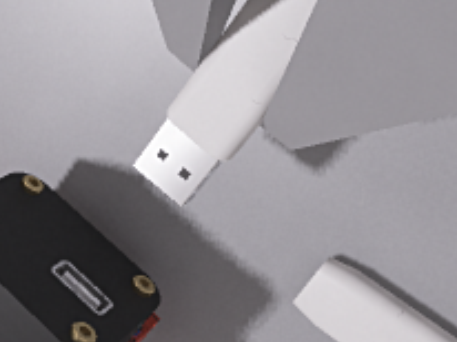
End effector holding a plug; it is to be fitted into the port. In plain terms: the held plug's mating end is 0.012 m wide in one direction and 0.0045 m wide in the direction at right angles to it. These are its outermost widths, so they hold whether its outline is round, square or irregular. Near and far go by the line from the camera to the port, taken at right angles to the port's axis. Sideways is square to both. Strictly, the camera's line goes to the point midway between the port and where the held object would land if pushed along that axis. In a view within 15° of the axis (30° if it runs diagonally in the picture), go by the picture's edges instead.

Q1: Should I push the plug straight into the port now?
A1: Yes. It's lined up and straight, so push it straight in.

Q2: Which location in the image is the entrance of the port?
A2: x=82, y=287

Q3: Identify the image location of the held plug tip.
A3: x=161, y=183

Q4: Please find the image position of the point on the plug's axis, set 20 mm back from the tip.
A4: x=225, y=100

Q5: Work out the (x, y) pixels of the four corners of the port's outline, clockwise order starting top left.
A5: x=53, y=270, x=66, y=262, x=110, y=303, x=98, y=313

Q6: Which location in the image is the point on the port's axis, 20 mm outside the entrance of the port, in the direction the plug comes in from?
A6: x=133, y=220

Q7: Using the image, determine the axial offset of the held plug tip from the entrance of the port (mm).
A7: 29.9

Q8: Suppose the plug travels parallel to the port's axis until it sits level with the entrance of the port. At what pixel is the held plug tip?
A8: x=81, y=286

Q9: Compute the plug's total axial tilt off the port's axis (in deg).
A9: 0
